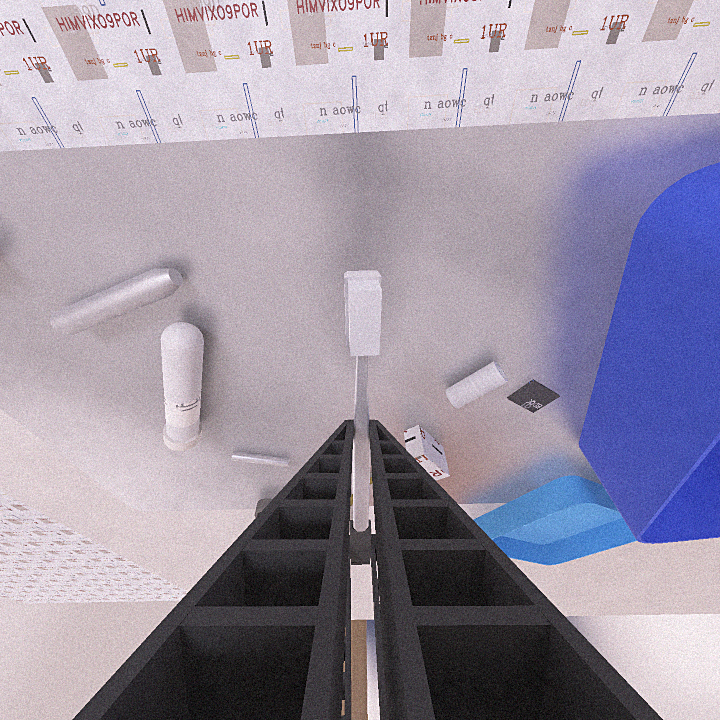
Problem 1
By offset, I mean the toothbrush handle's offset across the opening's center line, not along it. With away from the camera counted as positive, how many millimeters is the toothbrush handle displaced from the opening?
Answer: -7.6 mm

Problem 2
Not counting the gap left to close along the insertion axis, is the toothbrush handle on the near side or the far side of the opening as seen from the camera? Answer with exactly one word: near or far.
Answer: near
